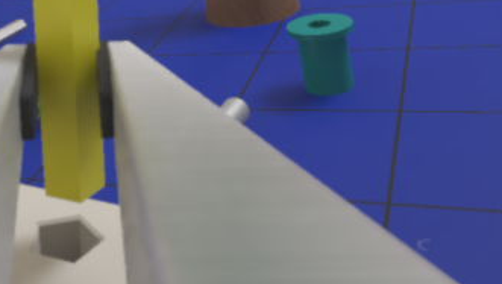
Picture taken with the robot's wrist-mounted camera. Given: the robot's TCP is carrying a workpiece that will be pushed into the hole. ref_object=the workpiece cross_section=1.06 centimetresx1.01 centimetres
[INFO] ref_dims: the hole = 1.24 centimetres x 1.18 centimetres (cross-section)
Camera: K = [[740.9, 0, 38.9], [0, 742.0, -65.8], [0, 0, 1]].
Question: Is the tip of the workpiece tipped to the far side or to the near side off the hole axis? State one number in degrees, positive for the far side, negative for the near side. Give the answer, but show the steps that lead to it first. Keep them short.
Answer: Tip at (73, 185)
30 mm back along its center line: (64, 24)
If it were straight, that would be at (65, 23)
The difference has a component of 0.7 px to the near side
At about 2.13 px/mm, that's 0.7 / 2.13 = 0.3 mm
Its rear end leans asin(0.3 / 30) = 1° that way, so its tip points to the far side
Answer: 1
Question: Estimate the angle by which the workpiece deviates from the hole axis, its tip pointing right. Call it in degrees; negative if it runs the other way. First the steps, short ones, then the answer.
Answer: Tip at (73, 185)
30 mm back along its center line: (64, 24)
If it were straight, that would be at (65, 23)
The difference has a component of 0.6 px left
At about 6.04 px/mm, that's 0.6 / 6.04 = 0.1 mm
Its rear end leans asin(0.1 / 30) = 0° that way
Answer: 0
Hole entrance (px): (65, 237)
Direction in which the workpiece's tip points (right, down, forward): [0.06, 0.97, 0.24]
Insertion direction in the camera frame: [0.05, 0.97, 0.23]
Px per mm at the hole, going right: 5.6
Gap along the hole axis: 10.5 mm
